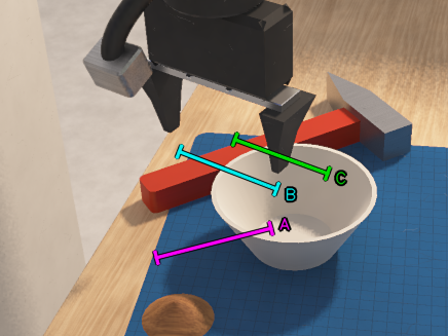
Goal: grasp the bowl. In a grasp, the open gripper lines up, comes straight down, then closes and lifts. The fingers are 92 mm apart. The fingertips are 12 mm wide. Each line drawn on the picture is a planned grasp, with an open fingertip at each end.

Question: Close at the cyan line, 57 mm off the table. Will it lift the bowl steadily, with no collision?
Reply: No.
